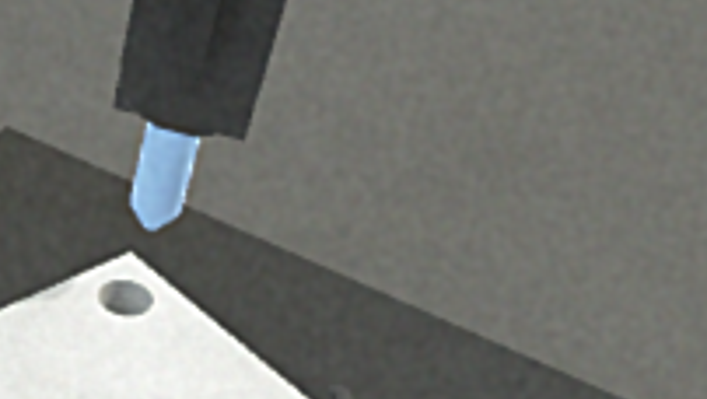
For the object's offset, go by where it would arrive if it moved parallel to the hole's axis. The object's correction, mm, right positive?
-3 mm
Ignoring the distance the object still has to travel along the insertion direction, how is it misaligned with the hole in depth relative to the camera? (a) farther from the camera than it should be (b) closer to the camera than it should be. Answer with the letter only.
a
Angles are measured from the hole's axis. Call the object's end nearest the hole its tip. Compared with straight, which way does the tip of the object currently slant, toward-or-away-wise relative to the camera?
Away from the camera
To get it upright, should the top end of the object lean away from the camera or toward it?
away
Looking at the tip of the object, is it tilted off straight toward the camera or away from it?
Away
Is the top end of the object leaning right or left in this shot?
Right.
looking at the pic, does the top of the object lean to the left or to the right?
right
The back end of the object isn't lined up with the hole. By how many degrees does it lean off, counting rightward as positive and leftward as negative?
+3.8°
